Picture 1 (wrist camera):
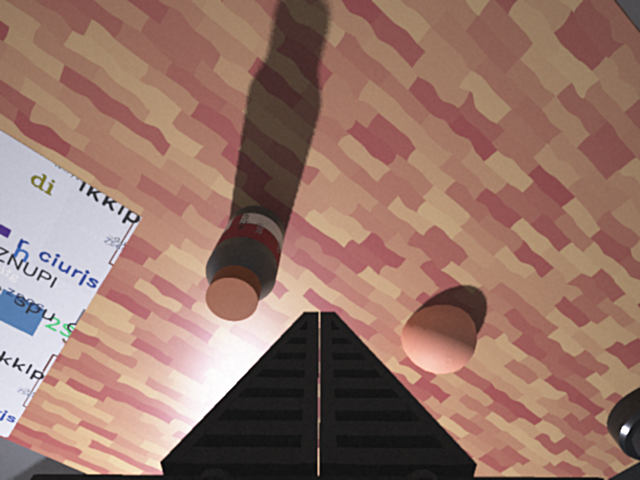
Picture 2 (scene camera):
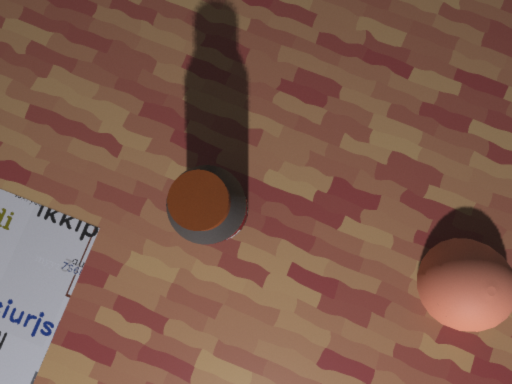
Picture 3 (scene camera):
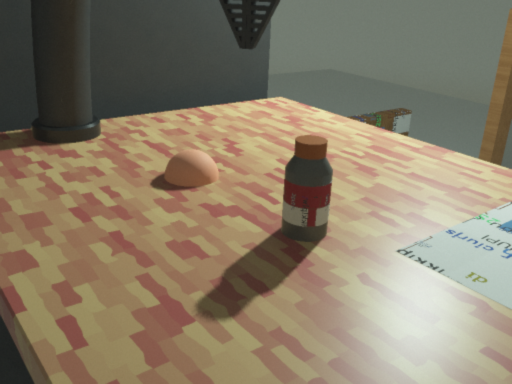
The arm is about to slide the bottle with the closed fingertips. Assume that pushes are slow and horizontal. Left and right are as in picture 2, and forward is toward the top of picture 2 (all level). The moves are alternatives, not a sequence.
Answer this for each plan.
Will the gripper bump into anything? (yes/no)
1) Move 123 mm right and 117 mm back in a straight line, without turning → no
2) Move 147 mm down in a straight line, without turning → no
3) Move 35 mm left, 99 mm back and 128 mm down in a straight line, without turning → yes
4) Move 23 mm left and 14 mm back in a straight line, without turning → no
